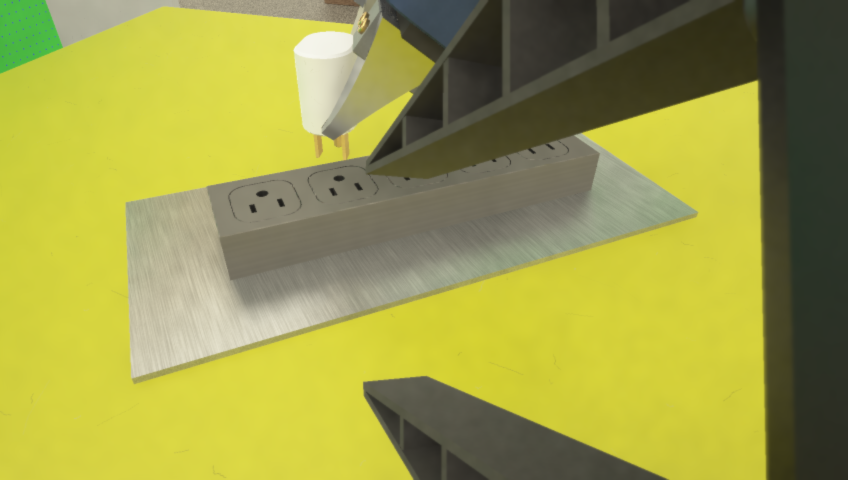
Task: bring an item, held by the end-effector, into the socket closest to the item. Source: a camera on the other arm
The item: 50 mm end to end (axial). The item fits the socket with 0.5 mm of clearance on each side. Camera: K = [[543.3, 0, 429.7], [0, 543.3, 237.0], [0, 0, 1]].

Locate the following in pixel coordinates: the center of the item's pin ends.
(335, 151)
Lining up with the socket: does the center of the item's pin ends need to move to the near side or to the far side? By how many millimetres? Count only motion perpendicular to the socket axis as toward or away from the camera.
0.6 mm to the far side
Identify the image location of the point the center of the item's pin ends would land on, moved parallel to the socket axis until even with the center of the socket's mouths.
(338, 185)
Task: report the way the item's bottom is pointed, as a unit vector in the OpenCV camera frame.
[-0.03, 0.80, 0.60]
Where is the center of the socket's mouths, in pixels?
(342, 184)
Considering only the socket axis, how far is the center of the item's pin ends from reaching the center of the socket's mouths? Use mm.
18.6 mm
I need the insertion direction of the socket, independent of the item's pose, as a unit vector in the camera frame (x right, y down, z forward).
[-0.03, 0.80, 0.60]
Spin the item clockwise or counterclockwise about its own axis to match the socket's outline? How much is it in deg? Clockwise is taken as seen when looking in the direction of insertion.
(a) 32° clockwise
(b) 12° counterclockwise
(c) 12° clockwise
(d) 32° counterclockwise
d
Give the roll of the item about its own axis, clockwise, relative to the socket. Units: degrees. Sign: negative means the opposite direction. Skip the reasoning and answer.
32
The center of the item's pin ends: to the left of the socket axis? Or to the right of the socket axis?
left
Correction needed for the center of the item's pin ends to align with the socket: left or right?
right
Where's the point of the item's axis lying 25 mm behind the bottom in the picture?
(331, 100)
